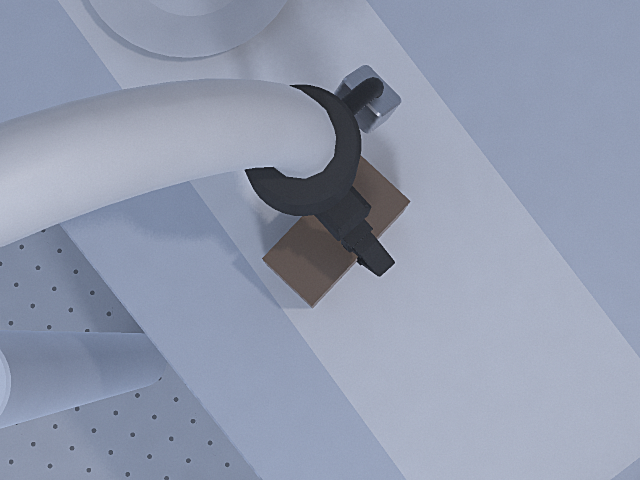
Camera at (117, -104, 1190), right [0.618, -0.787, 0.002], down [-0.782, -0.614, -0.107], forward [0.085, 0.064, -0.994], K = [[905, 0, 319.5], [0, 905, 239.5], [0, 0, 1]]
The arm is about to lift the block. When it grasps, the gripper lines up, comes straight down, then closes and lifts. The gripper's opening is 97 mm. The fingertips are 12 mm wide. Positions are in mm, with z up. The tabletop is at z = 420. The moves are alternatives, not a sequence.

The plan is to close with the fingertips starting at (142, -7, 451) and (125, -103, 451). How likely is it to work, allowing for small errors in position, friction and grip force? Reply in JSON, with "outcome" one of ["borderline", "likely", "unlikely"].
{"outcome": "borderline"}

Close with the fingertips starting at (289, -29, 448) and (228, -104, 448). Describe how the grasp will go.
A finger catches its edge, and pushes it aside.

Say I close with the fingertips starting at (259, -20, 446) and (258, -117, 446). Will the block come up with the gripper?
No.

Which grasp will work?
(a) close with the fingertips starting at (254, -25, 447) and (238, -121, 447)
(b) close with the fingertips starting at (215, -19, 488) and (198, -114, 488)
(a)

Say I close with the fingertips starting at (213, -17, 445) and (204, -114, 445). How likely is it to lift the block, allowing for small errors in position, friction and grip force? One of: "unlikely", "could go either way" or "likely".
likely

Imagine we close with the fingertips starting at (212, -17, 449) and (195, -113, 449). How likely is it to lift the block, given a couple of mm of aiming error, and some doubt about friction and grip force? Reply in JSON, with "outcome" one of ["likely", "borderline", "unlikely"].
{"outcome": "likely"}
